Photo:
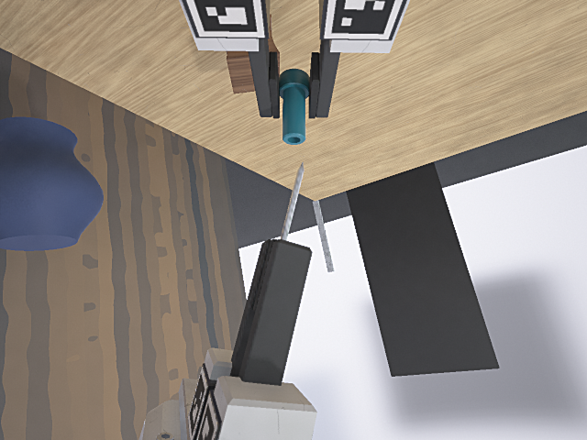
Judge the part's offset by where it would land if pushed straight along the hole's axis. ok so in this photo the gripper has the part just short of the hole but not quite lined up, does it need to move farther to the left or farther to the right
farther to the left
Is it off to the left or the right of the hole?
right
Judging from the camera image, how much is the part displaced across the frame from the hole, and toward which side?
3 mm toward the right
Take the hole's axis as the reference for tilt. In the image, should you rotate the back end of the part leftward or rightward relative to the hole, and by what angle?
Rightward, 14°
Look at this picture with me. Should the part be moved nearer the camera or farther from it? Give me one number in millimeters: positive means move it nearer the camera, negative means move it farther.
-7 mm
